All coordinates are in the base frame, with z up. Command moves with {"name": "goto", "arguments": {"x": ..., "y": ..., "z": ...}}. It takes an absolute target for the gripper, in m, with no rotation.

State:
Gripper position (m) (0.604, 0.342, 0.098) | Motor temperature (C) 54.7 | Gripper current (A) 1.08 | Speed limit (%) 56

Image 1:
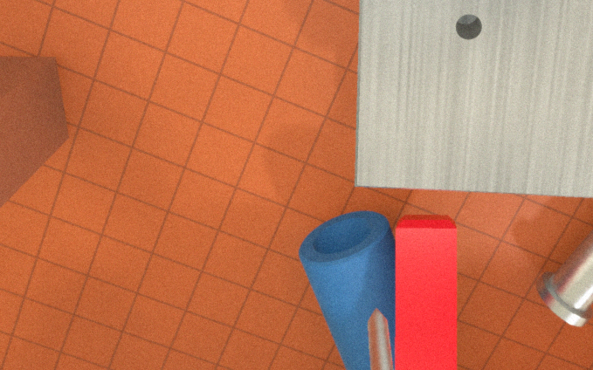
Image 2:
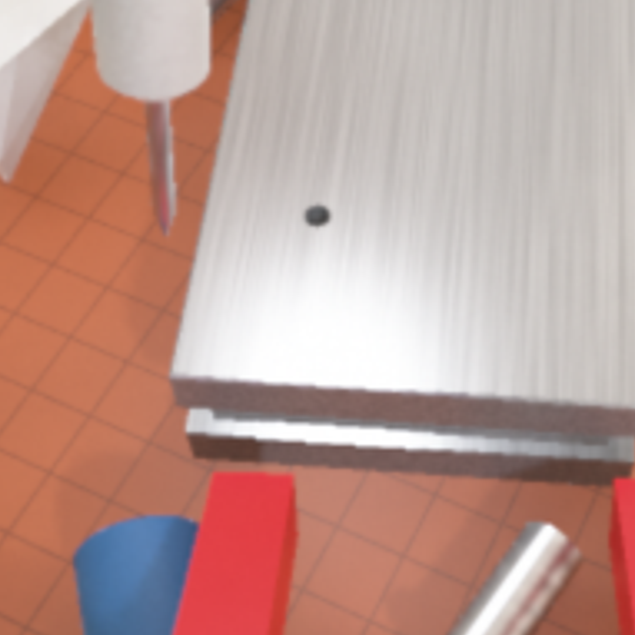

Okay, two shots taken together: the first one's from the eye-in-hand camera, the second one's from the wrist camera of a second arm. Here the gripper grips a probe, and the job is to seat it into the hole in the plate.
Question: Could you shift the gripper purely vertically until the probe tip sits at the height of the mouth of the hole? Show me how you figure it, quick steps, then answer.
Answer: Now at (0.604, 0.342, 0.098)
Move by (0.000, 0.000, -0.030)
x: 0.604 + 0.000 = 0.604
y: 0.342 + 0.000 = 0.342
z: 0.098 - 0.030 = 0.068
Answer: {"name": "goto", "arguments": {"x": 0.604, "y": 0.342, "z": 0.068}}
